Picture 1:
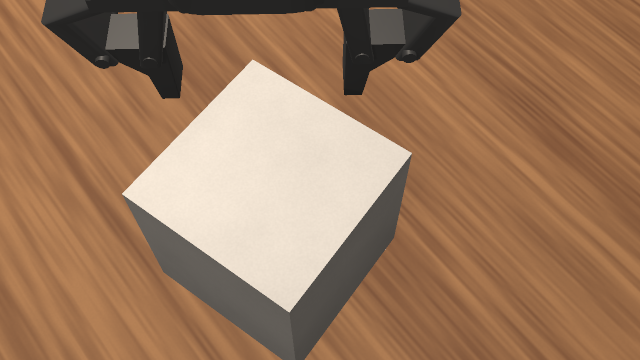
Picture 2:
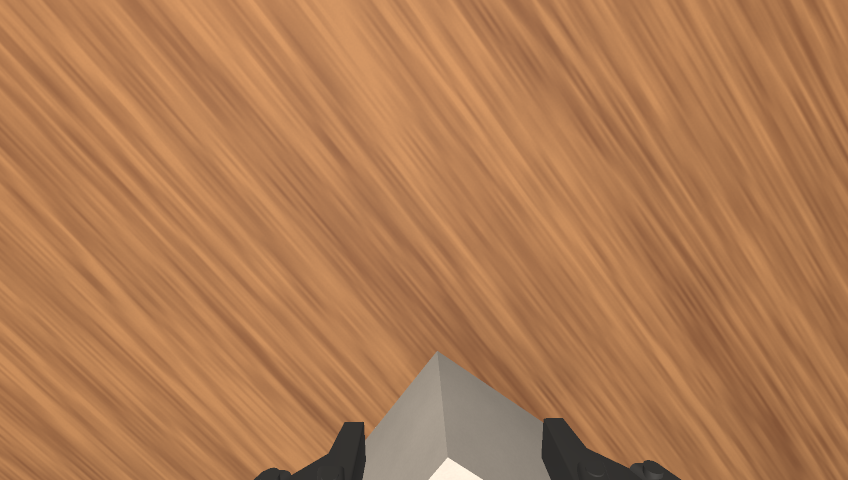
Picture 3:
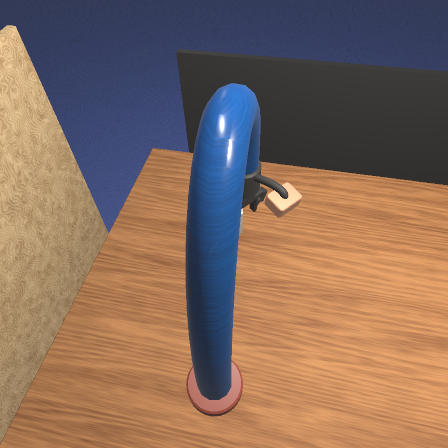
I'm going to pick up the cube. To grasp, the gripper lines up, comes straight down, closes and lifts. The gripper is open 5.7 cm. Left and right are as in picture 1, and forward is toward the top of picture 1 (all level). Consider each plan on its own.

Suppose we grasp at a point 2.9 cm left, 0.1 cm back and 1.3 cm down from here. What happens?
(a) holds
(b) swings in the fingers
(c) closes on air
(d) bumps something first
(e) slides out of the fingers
d

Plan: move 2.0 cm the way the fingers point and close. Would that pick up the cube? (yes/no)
no

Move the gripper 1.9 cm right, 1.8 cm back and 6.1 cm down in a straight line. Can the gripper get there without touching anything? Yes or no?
No

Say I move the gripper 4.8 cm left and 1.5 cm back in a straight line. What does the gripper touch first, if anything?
The cube
